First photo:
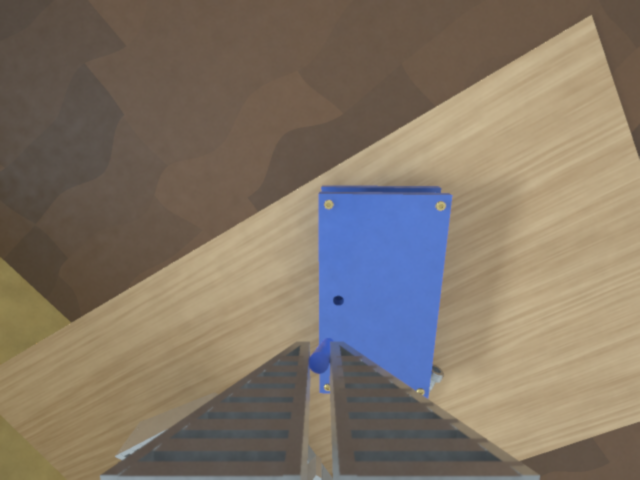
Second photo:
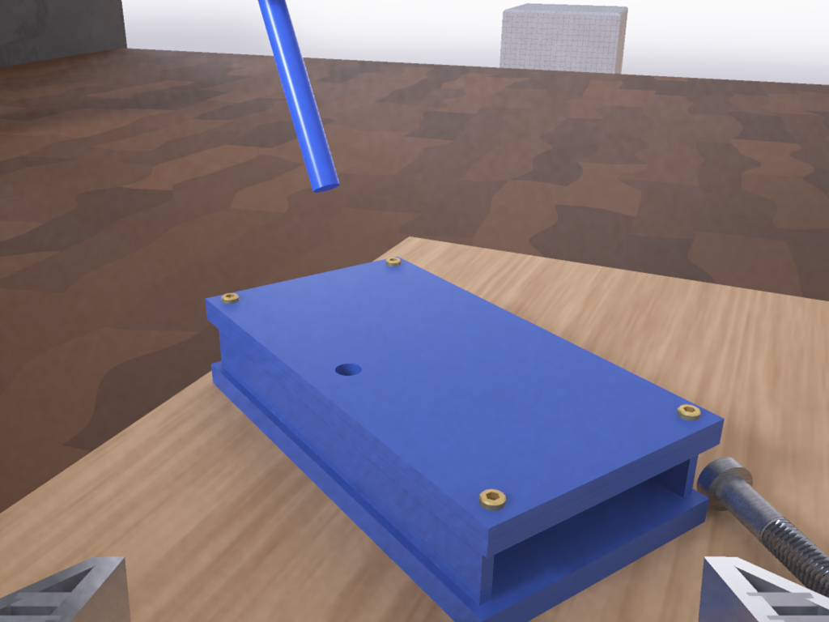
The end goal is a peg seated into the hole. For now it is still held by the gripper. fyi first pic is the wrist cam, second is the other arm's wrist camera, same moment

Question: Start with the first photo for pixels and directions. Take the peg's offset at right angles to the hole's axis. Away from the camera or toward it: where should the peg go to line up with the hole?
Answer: Away from it

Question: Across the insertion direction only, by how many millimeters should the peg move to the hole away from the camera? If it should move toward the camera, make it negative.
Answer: +1.9 mm

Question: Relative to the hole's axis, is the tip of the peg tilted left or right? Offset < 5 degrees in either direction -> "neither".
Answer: neither

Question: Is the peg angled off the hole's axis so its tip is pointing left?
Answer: no

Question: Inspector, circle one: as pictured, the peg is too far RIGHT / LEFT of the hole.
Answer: Left

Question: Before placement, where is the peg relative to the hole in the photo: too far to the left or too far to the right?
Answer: It's too far to the left.

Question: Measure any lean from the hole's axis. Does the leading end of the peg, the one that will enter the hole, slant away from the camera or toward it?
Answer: away
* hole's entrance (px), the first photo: [338, 300]
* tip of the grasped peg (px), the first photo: [328, 344]
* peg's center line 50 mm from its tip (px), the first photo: [320, 360]
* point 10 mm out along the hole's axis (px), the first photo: [338, 309]
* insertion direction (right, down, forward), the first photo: [0.07, -0.31, 0.95]
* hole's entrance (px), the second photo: [348, 369]
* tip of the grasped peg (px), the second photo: [326, 188]
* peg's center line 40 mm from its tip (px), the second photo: [277, 18]
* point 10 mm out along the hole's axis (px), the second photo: [347, 332]
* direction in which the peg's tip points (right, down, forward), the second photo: [0.28, 0.96, -0.03]
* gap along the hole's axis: 45.7 mm
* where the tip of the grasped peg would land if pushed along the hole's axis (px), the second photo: [331, 370]
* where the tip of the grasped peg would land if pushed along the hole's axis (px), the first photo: [332, 297]
